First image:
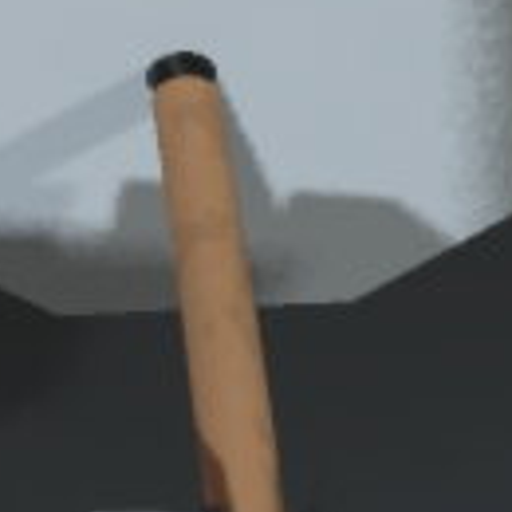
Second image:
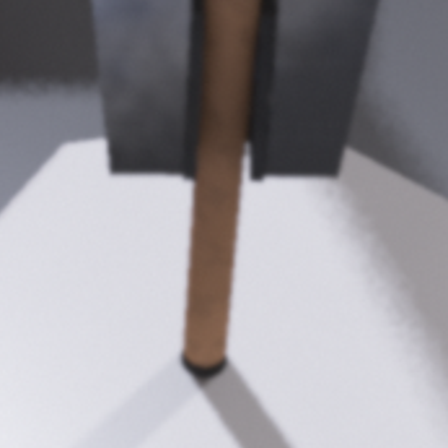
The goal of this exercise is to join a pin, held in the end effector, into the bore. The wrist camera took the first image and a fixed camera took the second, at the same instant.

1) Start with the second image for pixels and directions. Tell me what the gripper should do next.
It's lined up and straight, so push it straight in.
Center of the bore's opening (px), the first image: [181, 75]
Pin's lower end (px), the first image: [185, 99]
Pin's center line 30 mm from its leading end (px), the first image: [240, 477]
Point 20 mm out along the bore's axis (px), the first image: [217, 309]
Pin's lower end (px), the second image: [204, 346]
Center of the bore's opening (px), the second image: [203, 358]
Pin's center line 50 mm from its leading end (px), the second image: [230, 23]
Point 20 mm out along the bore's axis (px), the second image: [212, 245]
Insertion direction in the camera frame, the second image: [0.00, 0.64, 0.77]
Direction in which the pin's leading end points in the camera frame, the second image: [0.00, 0.64, 0.77]
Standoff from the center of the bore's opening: 2.2 mm
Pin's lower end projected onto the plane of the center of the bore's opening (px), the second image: [203, 358]
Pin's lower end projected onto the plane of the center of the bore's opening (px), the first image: [181, 75]
